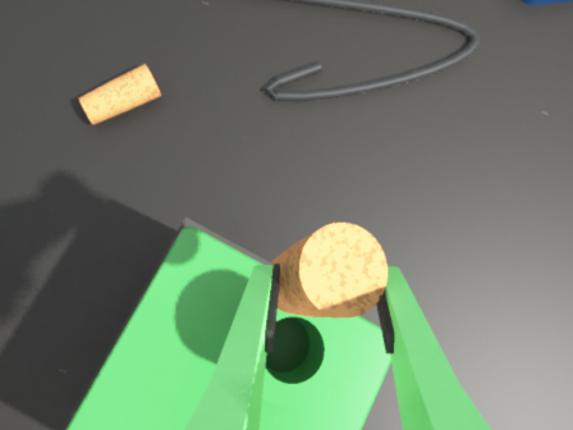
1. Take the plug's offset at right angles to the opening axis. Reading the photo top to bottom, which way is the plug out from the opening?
Toward the top

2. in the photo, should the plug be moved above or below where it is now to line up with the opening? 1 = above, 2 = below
2

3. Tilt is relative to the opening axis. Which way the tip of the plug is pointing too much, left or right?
It points too much to the left.

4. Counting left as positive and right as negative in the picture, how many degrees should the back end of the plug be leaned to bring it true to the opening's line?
10°

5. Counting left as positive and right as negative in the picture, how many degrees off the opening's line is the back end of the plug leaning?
-10°

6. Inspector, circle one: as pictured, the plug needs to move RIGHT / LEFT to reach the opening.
Right
